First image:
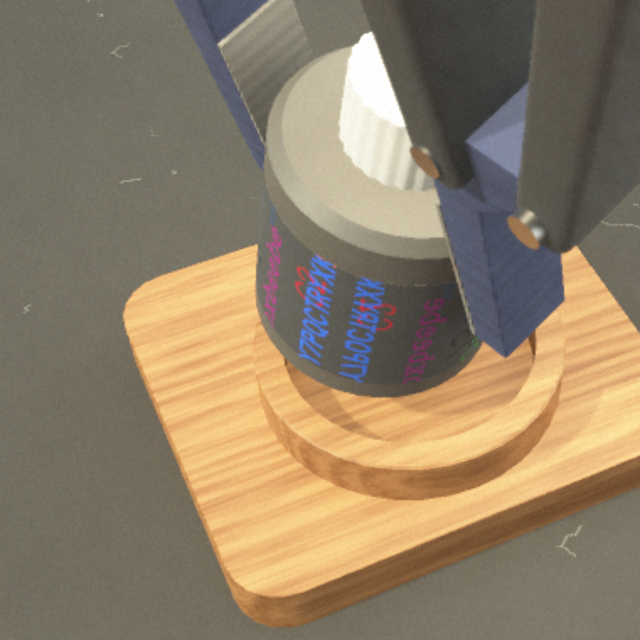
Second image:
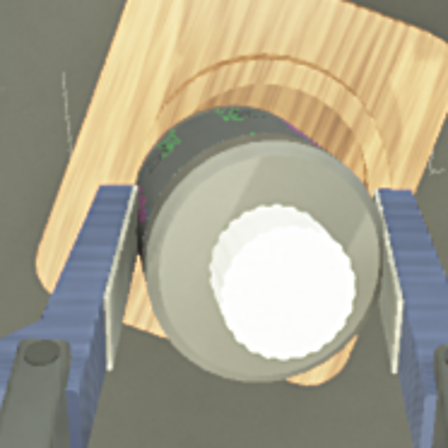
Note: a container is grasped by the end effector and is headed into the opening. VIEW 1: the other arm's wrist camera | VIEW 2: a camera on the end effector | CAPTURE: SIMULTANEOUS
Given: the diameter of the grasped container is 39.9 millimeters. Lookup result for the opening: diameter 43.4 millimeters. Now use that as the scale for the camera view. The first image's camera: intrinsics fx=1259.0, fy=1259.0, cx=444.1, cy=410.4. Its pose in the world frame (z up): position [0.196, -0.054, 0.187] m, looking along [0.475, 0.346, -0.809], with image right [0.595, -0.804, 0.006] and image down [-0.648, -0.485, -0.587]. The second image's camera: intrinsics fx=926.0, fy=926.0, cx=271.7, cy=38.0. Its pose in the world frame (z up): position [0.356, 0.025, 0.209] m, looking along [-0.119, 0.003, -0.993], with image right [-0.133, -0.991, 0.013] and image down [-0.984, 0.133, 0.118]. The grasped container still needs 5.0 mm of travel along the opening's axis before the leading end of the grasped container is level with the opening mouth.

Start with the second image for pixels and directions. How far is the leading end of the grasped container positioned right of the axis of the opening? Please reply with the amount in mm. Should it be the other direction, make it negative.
-7.0
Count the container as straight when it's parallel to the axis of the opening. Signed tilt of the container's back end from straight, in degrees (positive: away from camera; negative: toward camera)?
-2.7°
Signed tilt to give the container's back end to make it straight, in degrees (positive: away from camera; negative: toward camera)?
+2.7°
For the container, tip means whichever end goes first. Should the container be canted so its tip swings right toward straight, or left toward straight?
Right
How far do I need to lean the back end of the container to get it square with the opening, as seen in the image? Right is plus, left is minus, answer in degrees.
-11.1°
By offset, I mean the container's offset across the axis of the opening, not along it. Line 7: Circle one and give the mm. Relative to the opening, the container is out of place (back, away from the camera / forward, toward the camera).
Back, away from the camera, 1.9 mm
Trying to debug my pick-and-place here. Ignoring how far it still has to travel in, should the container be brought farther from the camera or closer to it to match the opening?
Closer
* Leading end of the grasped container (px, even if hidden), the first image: [373, 301]
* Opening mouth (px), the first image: [409, 338]
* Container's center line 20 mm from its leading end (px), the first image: [388, 229]
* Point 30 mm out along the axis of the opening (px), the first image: [406, 212]
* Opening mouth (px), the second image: [264, 186]
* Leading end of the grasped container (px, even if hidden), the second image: [229, 200]
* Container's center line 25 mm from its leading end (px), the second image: [252, 236]
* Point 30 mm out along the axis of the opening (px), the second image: [265, 233]
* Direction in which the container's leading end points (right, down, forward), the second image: [-0.21, -0.08, 0.98]
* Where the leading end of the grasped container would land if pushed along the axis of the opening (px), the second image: [230, 193]
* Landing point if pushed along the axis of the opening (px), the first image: [374, 320]
